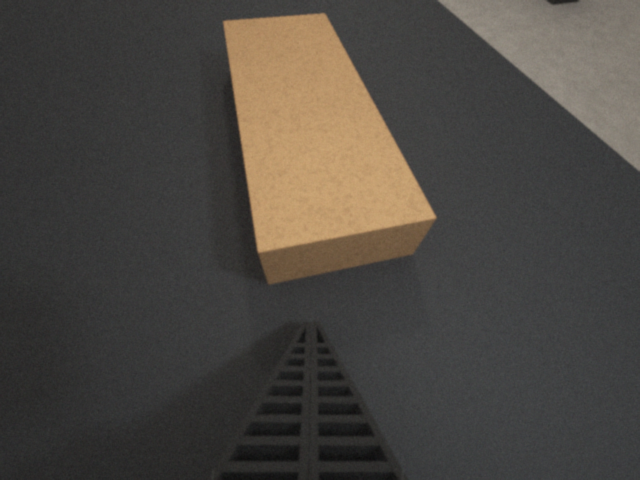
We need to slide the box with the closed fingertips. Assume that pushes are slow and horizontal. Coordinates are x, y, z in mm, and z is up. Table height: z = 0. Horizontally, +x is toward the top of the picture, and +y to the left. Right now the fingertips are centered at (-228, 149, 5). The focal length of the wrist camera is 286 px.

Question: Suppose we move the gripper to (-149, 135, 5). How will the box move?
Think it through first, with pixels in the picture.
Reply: The push goes from (311, 334) to (339, 191).
In the picture, it goes mostly up.
The center of mass is at (303, 119). Projected to the push's height, it's at (303, 133).
The push's line passes right of the center of mass.
Pushing up, right of the center of mass, turns it counterclockwise.
Answer: It slides, and turns counterclockwise by about 10° (seen from above).
